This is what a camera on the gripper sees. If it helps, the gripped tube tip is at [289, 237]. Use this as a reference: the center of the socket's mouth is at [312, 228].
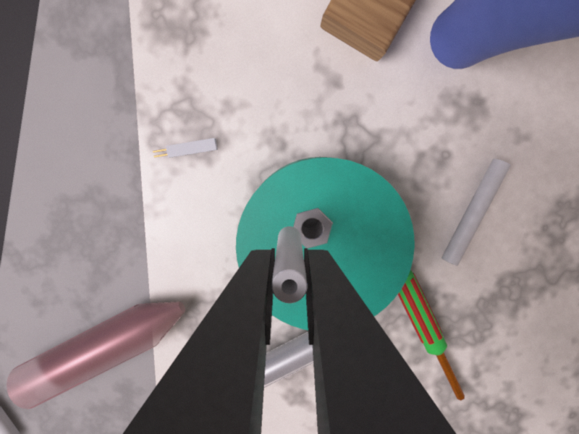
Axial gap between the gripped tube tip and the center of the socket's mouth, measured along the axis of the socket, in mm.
Can't tell exactly from nearly end-on: about 5 to 24 mm. A side view would help.

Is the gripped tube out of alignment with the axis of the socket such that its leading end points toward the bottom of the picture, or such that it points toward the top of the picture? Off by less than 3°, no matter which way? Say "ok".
ok
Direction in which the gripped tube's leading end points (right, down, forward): [0.00, -0.17, 0.99]
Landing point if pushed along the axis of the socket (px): [289, 228]

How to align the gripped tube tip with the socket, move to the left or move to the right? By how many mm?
Right, 10 mm

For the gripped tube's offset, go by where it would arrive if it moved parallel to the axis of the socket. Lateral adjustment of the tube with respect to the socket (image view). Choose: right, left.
Right
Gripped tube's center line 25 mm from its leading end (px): [289, 253]
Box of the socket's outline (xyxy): [301, 218, 323, 239]
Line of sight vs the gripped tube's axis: 13°
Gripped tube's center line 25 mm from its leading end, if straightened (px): [289, 253]
